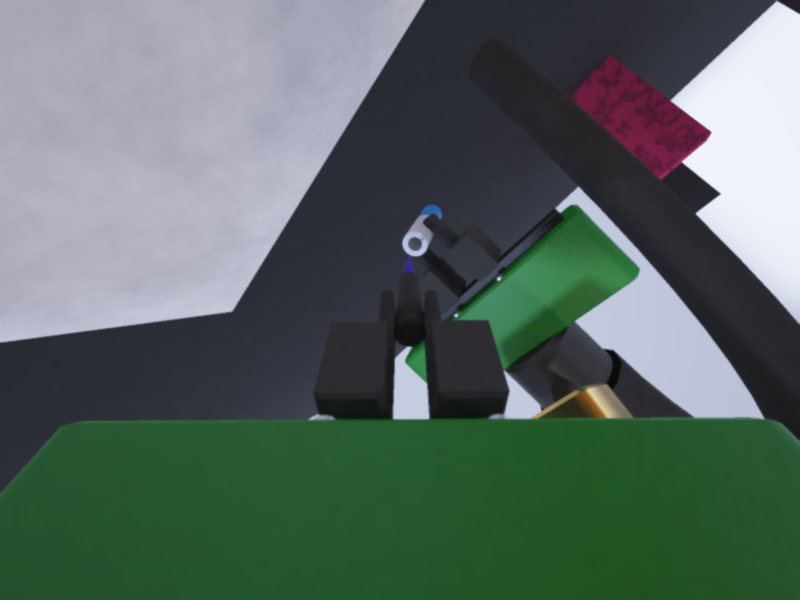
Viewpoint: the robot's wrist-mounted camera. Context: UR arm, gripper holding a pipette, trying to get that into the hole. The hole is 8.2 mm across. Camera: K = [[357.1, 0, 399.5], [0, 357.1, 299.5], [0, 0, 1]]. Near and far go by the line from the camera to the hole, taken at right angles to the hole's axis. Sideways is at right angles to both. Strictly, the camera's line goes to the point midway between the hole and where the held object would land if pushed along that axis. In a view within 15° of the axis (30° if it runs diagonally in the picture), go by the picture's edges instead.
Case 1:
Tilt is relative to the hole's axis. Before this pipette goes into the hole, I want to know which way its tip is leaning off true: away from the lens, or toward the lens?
Away from the lens
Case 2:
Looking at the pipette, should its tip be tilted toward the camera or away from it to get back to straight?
toward
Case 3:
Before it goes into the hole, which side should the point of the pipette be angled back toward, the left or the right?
It should be angled back toward the right.
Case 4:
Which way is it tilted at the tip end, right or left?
left
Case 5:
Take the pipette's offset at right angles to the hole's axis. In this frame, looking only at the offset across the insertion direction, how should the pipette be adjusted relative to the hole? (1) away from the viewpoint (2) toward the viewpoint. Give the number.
2
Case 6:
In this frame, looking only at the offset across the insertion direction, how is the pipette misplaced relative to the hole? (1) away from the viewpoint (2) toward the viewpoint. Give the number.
1
